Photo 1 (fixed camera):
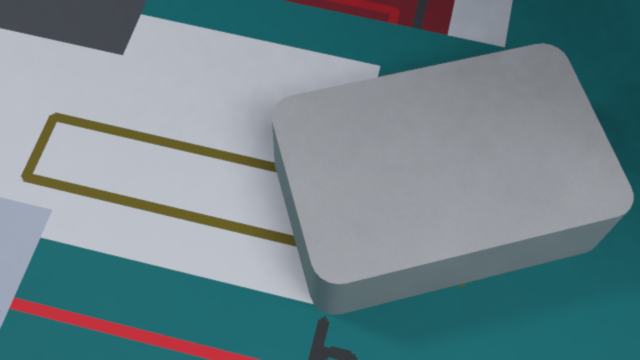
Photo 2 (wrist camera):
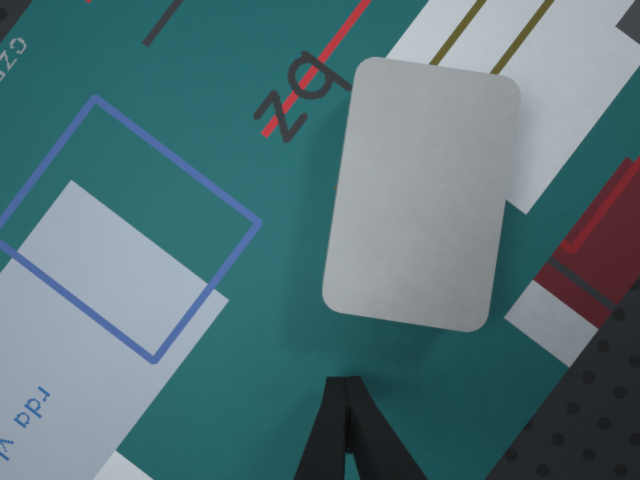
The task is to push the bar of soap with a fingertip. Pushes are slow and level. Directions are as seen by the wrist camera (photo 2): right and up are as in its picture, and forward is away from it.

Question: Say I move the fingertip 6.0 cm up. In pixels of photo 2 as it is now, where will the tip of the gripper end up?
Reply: [343, 238]

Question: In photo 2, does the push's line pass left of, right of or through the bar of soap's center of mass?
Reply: Left of it

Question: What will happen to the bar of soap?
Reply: It slides, and turns clockwise by about 15° (seen from above).

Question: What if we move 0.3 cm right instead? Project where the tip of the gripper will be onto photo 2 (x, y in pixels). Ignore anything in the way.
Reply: [352, 396]

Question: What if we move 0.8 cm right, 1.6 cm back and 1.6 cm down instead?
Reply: [369, 461]

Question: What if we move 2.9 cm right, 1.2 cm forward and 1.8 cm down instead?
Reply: [413, 429]
